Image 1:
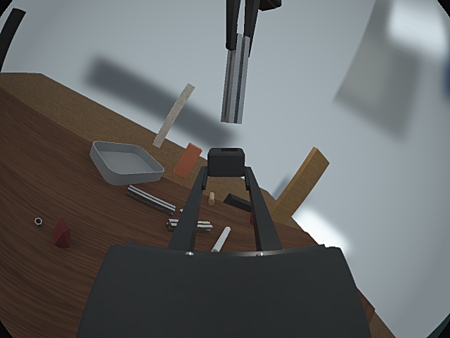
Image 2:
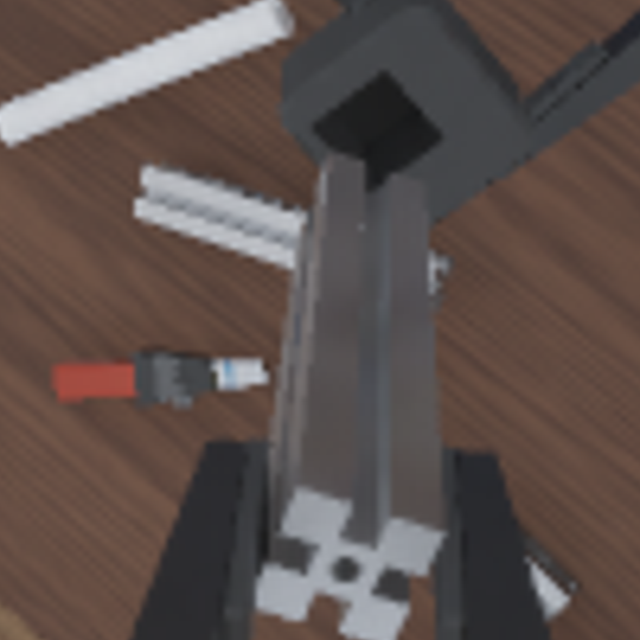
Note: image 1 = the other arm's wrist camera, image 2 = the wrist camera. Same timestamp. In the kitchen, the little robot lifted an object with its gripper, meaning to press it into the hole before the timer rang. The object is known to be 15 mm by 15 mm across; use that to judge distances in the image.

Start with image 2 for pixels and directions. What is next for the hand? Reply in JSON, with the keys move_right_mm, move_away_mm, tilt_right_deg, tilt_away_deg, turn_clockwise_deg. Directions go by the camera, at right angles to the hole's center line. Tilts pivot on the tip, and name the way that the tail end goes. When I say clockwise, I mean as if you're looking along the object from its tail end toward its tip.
{"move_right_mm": 3.8, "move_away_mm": -0.8, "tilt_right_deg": 3, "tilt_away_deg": 4, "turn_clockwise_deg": 31}
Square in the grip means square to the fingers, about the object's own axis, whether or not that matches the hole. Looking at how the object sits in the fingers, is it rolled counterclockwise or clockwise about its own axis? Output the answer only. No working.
clockwise
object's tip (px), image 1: (231, 122)
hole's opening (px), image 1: (229, 149)
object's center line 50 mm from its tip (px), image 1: (236, 73)
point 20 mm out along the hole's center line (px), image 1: (229, 129)
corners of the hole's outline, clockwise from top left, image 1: (221, 148), (236, 148), (237, 151), (220, 151)
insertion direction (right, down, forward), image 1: [-0.01, 0.95, 0.30]
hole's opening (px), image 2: (377, 132)
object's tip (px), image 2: (360, 210)
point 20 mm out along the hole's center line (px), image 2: (383, 184)
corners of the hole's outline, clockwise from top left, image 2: (308, 127), (385, 69), (445, 139), (369, 194)
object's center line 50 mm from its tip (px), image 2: (353, 367)
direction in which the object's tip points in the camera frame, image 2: [0.00, -0.52, 0.86]
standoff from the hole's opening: 26.4 mm
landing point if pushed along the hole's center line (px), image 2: (354, 139)
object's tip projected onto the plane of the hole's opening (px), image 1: (230, 149)
